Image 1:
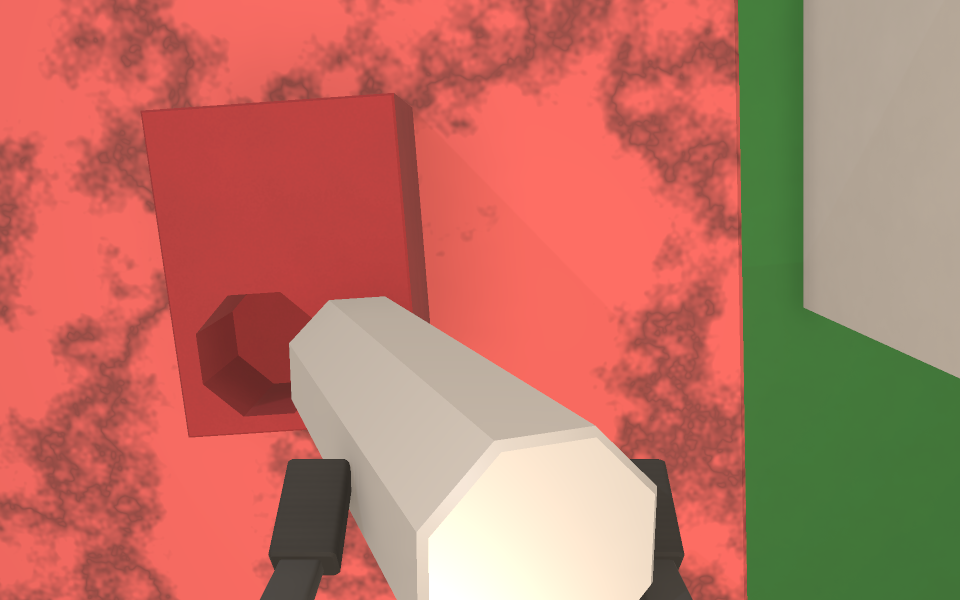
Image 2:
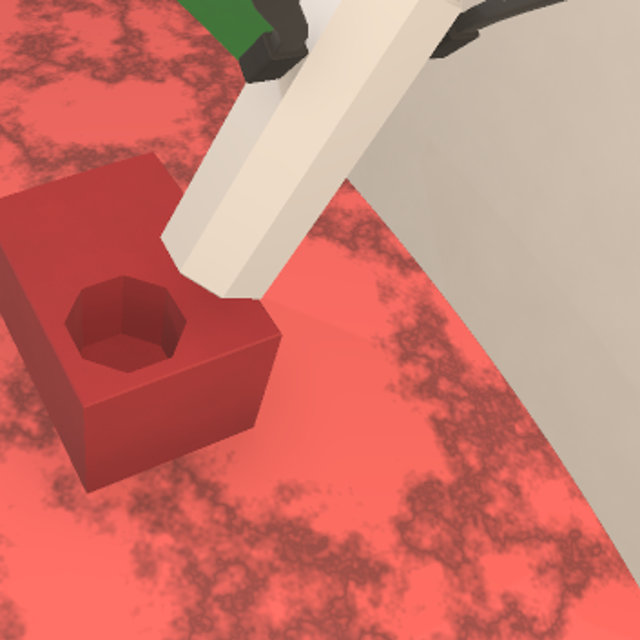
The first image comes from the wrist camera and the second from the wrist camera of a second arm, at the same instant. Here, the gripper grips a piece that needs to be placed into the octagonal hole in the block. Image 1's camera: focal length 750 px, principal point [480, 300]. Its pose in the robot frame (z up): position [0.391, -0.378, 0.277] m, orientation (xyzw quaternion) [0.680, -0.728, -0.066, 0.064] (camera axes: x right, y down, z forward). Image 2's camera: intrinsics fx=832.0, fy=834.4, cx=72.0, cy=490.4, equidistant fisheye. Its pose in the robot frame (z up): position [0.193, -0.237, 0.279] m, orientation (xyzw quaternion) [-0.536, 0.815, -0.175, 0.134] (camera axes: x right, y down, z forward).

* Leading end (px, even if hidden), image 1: [358, 363]
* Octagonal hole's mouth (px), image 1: [261, 355]
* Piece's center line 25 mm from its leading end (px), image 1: [382, 388]
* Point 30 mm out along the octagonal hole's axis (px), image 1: [228, 385]
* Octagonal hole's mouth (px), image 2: [125, 322]
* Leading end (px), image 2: [215, 258]
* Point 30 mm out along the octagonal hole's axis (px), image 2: [127, 261]
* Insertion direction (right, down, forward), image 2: [0.03, 0.43, 0.90]
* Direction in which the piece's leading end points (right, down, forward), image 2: [-0.32, 0.52, 0.79]
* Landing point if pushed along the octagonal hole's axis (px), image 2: [210, 292]
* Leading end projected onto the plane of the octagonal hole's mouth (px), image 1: [367, 347]

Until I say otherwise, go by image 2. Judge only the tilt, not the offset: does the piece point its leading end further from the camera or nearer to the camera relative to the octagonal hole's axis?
Nearer

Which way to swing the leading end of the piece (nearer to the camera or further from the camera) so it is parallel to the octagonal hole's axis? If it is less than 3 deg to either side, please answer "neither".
Further

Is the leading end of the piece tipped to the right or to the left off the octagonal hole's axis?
Left

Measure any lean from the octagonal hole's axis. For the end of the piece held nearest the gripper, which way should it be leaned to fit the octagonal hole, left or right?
left

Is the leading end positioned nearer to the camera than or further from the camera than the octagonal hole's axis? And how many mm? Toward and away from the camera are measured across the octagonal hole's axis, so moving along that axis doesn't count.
16.3 mm further

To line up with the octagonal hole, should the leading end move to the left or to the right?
Left

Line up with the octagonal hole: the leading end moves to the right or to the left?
Left

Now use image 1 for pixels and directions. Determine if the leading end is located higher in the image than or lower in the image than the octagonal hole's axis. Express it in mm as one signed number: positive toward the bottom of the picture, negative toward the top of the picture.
-2.2

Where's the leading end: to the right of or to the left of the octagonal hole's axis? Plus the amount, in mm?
31.3 mm right

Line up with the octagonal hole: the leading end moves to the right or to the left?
Left

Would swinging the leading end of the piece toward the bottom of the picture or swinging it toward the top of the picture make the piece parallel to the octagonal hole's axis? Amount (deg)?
0 deg
